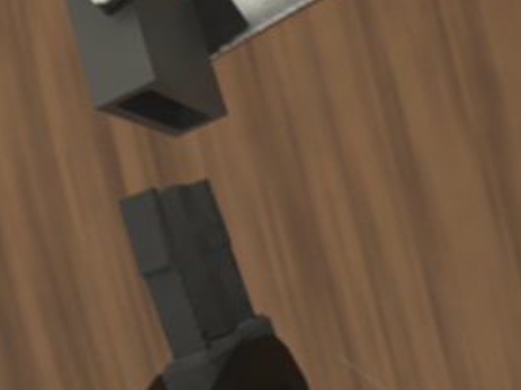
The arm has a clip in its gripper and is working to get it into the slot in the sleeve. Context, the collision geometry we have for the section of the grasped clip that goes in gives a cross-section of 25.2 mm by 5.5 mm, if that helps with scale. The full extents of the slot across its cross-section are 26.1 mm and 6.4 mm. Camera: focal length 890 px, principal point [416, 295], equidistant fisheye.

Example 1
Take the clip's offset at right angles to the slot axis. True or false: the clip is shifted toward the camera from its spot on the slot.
True

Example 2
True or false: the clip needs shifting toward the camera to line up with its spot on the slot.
False

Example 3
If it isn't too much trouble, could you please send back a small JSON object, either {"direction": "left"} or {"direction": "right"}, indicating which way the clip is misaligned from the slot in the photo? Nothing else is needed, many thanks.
{"direction": "left"}

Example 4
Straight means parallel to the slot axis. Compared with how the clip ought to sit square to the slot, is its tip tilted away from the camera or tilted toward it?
Toward it
